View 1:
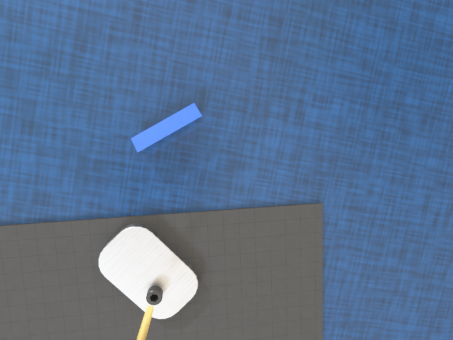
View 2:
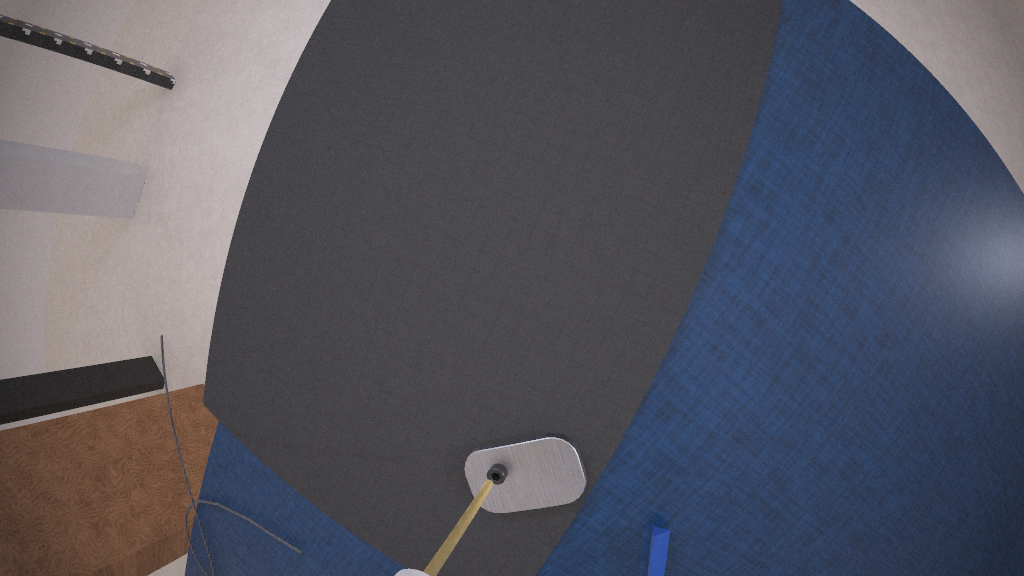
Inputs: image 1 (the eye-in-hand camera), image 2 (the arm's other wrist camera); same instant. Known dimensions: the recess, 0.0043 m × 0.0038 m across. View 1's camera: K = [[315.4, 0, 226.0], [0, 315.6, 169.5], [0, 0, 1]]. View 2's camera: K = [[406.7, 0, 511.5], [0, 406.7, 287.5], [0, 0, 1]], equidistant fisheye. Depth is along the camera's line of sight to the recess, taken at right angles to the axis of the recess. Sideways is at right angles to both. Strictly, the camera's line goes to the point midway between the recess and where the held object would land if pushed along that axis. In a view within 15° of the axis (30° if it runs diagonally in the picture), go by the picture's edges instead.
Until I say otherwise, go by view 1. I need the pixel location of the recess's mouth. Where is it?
[154, 298]

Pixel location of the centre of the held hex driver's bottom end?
[150, 308]

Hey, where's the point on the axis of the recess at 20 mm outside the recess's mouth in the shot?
[149, 321]

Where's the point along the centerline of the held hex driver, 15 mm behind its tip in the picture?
[144, 327]

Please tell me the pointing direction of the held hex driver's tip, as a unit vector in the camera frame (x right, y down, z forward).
[-0.08, -0.11, 0.99]

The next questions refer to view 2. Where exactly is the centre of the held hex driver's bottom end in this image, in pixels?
[489, 483]

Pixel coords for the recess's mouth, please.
[495, 477]

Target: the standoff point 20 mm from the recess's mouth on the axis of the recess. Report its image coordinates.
[480, 499]

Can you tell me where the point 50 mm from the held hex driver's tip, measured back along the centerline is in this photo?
[445, 550]

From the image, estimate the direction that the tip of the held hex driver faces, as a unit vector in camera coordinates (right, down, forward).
[0.22, 0.01, 0.98]

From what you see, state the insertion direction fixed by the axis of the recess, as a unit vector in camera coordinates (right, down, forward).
[0.25, -0.03, 0.97]

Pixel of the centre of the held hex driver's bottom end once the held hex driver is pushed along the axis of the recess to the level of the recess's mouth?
[495, 474]

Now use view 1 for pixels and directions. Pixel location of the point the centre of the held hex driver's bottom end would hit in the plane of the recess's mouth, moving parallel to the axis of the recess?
[151, 299]

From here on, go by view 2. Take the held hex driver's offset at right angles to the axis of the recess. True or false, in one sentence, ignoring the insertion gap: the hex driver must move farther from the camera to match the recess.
True, it must move farther from the camera.

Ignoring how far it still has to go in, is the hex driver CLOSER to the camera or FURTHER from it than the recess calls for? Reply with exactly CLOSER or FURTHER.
CLOSER

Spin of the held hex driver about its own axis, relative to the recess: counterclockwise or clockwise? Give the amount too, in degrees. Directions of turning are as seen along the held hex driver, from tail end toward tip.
Unclear from this view: somewhere between 27° clockwise and 6° counterclockwise. I'd look again from closer, or from another side.

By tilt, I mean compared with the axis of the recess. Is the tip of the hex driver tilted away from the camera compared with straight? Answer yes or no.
yes

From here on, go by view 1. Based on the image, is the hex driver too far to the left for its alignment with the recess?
Yes

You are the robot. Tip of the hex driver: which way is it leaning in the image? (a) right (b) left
a

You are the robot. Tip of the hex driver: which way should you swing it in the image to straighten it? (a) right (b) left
b
